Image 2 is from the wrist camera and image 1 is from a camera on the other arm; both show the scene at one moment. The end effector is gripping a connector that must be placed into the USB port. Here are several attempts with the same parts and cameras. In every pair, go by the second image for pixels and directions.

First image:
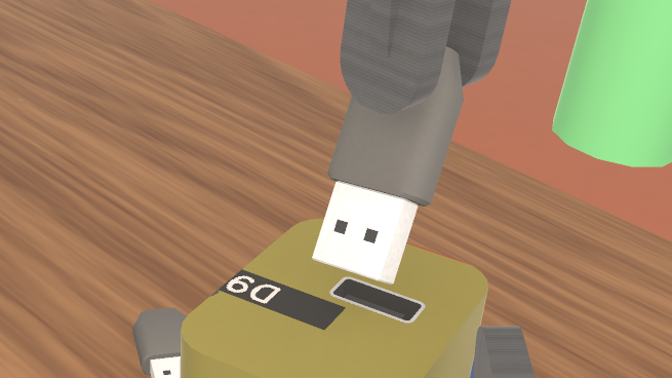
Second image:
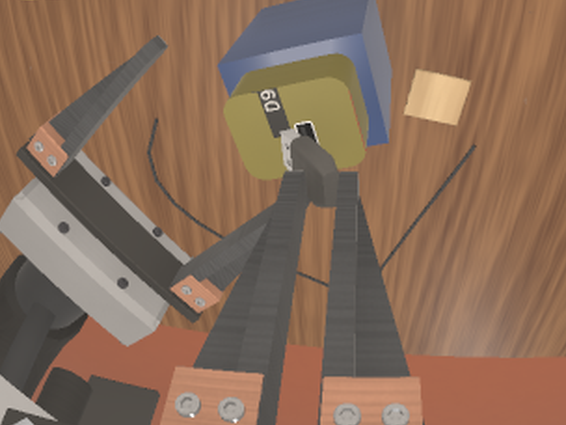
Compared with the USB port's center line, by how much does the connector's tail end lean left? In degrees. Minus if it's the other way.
-27
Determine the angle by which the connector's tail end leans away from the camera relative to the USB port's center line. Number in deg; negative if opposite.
-20
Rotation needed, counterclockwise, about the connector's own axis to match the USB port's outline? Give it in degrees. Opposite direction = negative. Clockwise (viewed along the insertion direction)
13
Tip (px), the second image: [288, 146]
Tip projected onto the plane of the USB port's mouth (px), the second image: [292, 136]
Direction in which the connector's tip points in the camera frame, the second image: [-0.49, -0.34, 0.80]
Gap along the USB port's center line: 6.6 mm

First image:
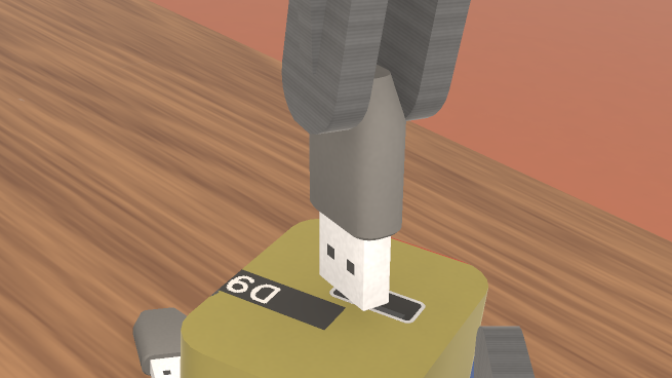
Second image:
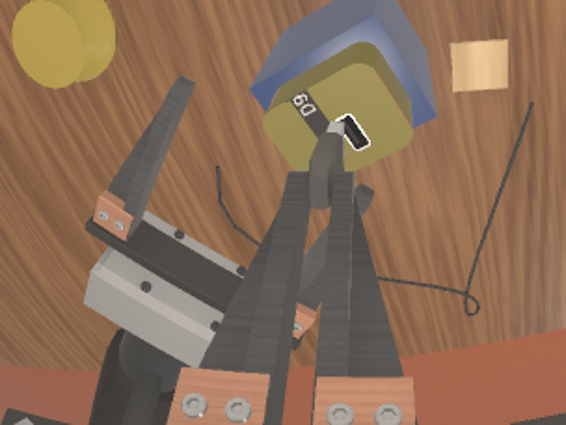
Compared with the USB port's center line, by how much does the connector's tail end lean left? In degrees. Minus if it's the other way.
4
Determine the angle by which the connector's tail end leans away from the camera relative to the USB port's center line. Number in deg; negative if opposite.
-4
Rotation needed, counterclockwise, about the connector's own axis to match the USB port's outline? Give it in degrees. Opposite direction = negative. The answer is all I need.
31
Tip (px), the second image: [337, 138]
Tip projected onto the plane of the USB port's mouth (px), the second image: [338, 133]
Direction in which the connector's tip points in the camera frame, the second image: [0.08, -0.45, 0.89]
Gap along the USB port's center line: 3.3 mm

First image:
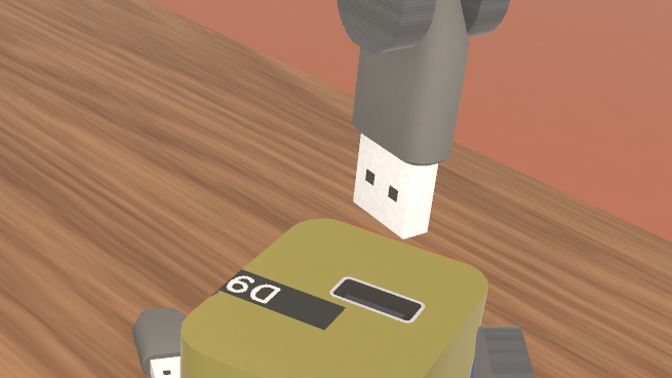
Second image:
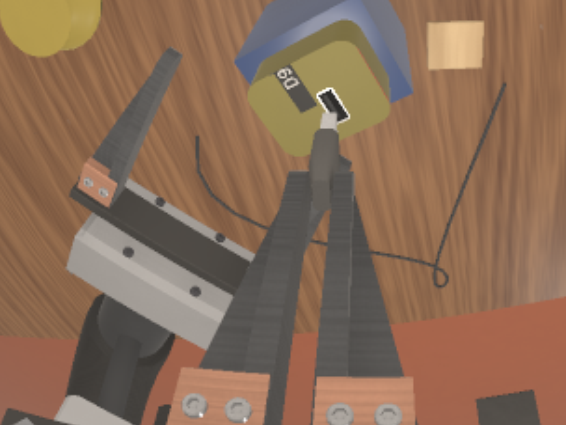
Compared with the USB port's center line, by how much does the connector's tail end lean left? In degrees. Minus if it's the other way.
0
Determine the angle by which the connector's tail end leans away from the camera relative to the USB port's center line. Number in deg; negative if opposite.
0
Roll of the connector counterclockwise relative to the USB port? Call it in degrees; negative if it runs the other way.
-28
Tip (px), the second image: [330, 128]
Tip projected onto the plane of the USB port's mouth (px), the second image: [333, 106]
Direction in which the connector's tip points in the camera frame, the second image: [0.00, -0.56, 0.83]
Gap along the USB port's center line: 14.2 mm
